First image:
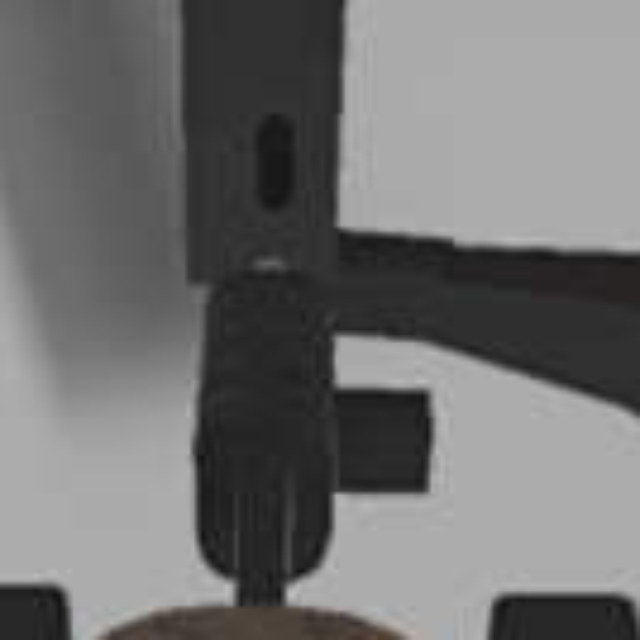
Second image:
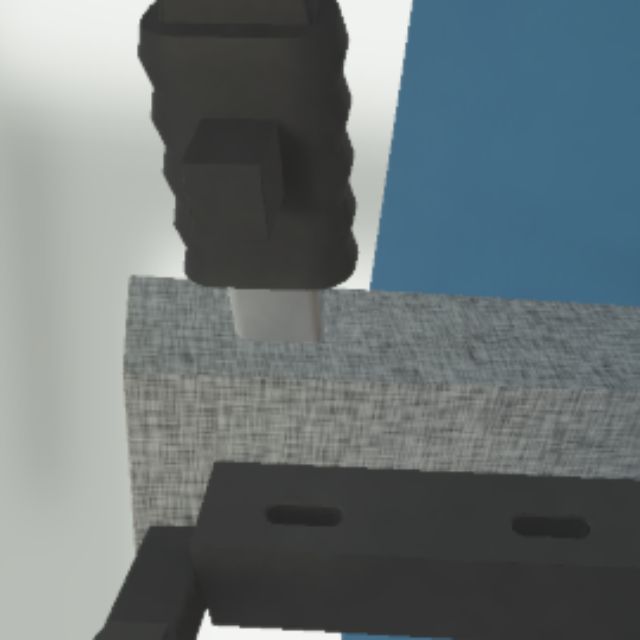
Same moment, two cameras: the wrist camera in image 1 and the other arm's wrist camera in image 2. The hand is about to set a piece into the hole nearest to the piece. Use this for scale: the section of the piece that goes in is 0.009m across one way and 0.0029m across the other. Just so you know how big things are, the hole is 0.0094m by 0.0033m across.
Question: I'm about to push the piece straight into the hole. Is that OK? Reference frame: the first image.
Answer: Yes. It's lined up and straight, so slide it straight in.
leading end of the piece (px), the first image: (270,305)
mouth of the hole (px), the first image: (275,164)
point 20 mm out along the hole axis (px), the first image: (271,270)
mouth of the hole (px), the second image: (304,513)
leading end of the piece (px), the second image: (281,333)
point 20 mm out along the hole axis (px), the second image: (287,380)
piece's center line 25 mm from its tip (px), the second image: (246,54)
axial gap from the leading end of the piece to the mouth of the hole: 2.6 cm
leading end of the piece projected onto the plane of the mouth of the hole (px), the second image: (304,513)
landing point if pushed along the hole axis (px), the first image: (275,164)
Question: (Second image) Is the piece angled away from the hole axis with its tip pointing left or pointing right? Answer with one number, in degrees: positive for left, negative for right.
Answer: 0.0
